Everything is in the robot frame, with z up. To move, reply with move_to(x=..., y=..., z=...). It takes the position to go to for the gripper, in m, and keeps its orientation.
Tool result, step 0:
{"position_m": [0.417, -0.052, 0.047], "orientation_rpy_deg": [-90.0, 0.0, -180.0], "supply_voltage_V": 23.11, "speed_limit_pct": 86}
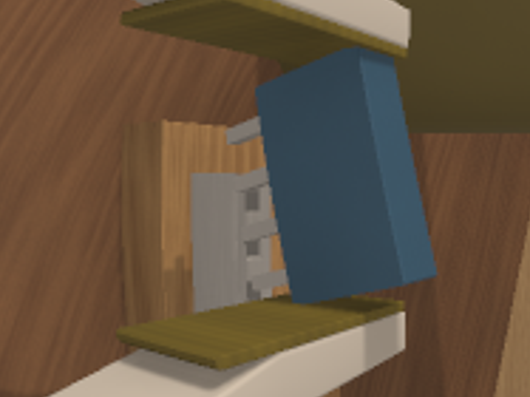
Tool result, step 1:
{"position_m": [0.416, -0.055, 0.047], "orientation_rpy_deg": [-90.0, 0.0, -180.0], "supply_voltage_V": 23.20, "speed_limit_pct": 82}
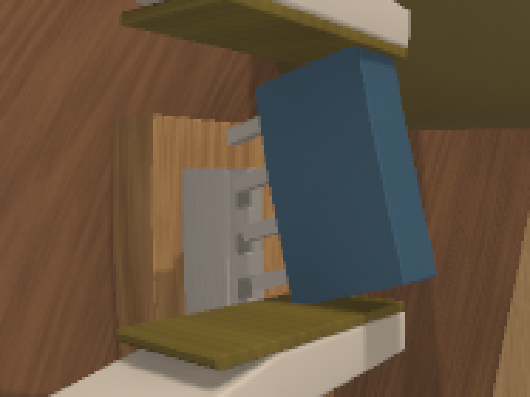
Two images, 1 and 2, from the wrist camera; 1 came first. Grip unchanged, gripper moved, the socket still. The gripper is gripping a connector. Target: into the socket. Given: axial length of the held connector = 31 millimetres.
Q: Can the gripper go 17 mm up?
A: move_to(x=0.416, y=-0.055, z=0.064)
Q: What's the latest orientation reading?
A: [-90.0, 0.0, -180.0]
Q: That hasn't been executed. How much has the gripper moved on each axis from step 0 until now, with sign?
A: [-0.001, -0.003, 0.000]
